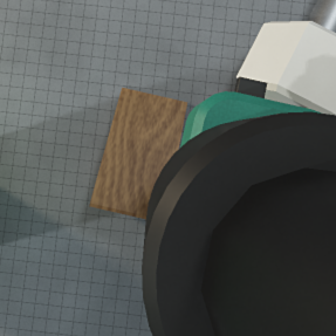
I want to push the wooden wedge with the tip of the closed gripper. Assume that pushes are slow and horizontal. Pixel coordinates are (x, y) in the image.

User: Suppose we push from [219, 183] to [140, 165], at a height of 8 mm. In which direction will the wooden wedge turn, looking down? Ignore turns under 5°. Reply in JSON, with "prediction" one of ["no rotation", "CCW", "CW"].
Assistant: {"prediction": "no rotation"}

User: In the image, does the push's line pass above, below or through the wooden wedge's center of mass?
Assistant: Through it

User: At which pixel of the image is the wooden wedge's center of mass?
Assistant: [138, 166]

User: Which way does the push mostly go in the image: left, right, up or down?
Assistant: left
